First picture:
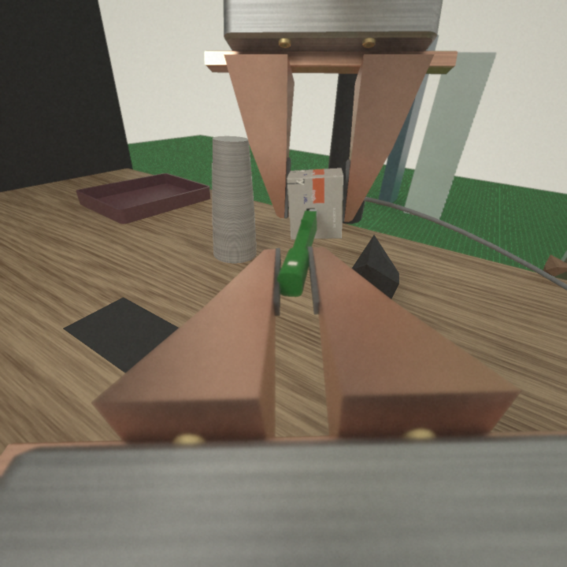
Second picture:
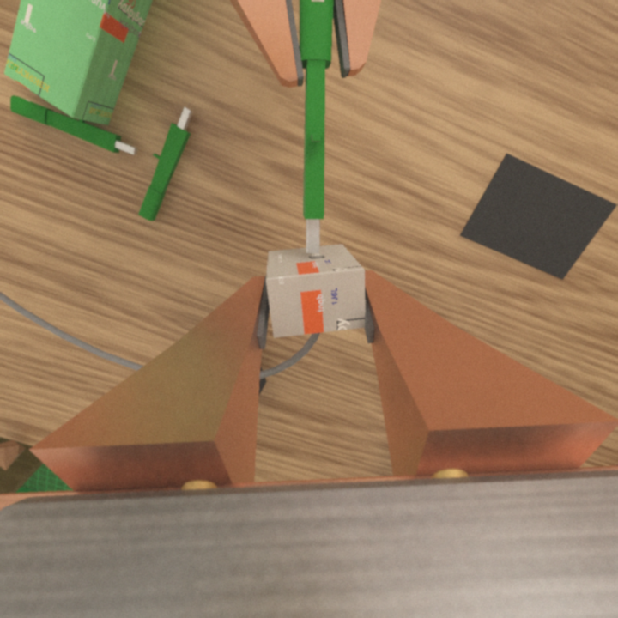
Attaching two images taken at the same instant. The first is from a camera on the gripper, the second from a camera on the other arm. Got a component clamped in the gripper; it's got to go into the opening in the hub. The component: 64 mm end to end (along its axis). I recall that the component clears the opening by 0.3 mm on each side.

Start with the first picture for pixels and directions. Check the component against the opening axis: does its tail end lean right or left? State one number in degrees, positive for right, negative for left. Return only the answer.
-5

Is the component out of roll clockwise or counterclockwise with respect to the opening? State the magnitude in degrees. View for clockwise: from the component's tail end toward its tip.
Hard to tell from this view: probably between 7° clockwise and 23° counterclockwise. A closer look or another angle would help.

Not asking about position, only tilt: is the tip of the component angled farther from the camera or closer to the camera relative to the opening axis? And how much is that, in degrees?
1° closer

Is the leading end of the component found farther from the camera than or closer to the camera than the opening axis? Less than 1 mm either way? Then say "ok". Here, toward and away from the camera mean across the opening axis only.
ok

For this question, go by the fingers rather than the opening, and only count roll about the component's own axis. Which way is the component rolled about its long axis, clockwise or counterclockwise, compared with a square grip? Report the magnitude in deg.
Hard to tell from this view: probably between 6° clockwise and 24° counterclockwise. I'd look again from closer, or from another side.

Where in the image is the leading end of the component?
(313, 213)

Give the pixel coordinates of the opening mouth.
(310, 212)

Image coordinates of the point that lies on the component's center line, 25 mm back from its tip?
(306, 234)

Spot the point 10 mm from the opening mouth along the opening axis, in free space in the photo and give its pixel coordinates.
(310, 220)

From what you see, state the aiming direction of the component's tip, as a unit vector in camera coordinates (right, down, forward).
[0.19, -0.53, 0.82]

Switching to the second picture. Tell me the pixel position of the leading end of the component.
(312, 252)

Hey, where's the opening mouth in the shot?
(316, 256)

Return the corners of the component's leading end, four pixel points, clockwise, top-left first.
(305, 250), (318, 250), (319, 253), (306, 253)

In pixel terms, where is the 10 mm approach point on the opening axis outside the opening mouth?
(314, 222)

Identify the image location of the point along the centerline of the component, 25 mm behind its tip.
(313, 159)

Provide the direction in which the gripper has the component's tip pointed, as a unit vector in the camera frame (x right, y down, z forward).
[-0.01, 0.93, 0.38]

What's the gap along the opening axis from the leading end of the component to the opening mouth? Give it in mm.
1.7 mm

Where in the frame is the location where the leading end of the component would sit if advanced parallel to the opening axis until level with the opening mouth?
(313, 257)

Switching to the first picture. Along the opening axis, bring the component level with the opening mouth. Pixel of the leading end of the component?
(313, 211)

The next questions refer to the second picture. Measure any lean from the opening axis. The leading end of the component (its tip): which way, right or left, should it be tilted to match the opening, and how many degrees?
Right, 5°

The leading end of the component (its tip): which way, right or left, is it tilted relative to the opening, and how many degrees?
Left, 5°

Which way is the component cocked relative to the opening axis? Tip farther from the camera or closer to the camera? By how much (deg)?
1° closer
